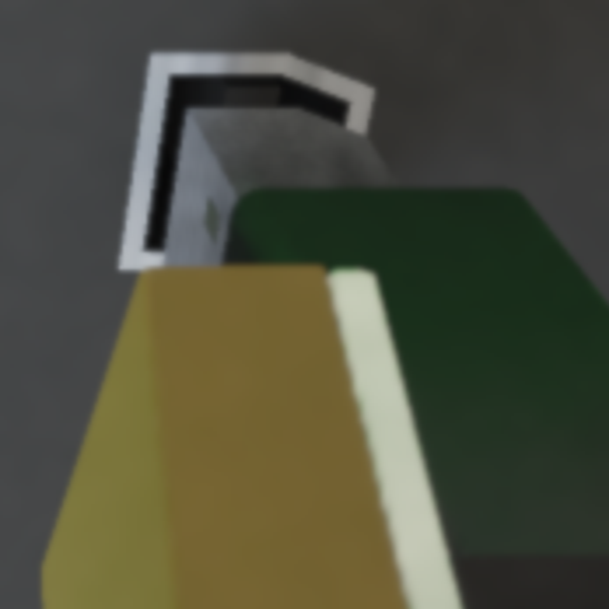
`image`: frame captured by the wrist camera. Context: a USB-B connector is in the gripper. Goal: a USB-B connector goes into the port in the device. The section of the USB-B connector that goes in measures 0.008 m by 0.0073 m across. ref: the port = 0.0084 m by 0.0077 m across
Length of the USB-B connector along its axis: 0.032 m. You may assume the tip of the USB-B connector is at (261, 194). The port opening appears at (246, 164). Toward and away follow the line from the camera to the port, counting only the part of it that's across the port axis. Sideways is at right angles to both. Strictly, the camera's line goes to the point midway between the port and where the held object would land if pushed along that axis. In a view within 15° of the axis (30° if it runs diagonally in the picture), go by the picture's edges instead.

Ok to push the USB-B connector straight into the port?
Yes. It's lined up and straight, so slide it straight in.
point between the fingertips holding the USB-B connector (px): (459, 436)
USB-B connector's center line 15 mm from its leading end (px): (370, 384)
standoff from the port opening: 2.5 mm
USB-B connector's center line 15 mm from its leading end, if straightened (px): (370, 384)
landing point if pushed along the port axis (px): (246, 167)
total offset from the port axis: 0.1 mm
